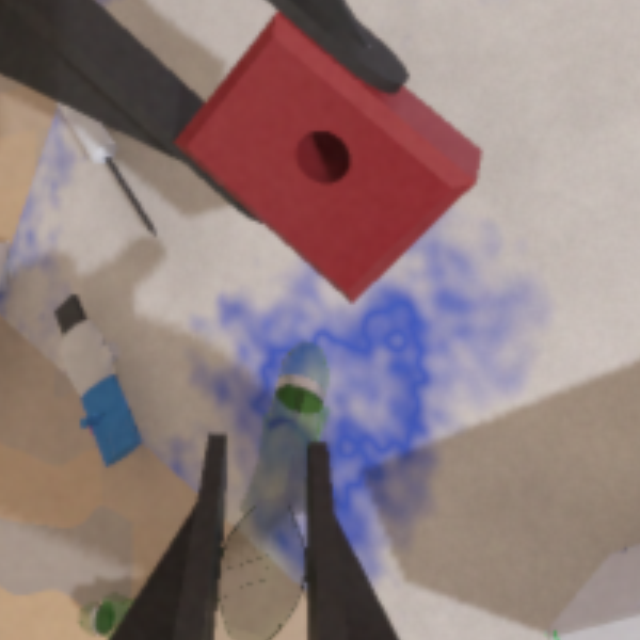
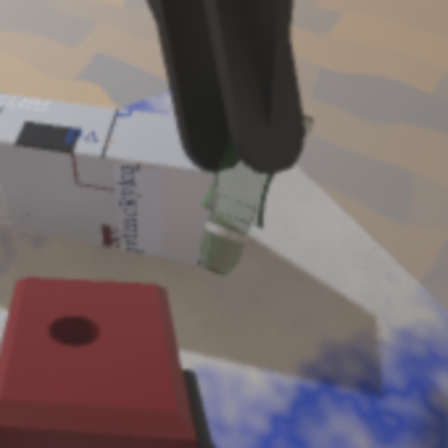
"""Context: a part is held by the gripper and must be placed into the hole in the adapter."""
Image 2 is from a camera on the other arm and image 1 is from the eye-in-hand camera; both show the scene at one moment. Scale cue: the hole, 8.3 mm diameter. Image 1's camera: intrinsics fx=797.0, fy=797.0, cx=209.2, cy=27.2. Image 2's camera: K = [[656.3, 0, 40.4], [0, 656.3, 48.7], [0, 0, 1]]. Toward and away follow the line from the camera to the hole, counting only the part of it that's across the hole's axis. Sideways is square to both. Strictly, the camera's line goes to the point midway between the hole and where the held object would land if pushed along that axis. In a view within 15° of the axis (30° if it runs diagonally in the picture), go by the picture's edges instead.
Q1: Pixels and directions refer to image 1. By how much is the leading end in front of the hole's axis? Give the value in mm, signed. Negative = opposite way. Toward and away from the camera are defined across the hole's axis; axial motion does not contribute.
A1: -28
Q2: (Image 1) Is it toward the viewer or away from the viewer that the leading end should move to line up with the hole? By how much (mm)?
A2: 28 mm toward
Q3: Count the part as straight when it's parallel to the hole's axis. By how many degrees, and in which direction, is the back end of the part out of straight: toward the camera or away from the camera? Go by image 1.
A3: 21°, away from the camera
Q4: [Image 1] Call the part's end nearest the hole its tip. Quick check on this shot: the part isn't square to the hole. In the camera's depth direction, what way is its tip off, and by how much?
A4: Toward the camera, 21°
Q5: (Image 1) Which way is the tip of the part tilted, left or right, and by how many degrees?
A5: Left, 12 degrees
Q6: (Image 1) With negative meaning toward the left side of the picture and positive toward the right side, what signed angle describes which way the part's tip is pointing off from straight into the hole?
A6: -12°
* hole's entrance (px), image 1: (322, 157)
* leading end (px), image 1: (309, 349)
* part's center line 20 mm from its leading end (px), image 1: (281, 480)
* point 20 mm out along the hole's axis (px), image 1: (284, 211)
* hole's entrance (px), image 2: (74, 330)
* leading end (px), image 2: (214, 270)
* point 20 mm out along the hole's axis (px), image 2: (76, 212)
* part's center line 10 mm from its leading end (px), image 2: (230, 218)
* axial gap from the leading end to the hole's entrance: 2 mm
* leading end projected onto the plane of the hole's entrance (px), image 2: (213, 281)
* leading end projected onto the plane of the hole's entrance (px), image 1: (313, 342)
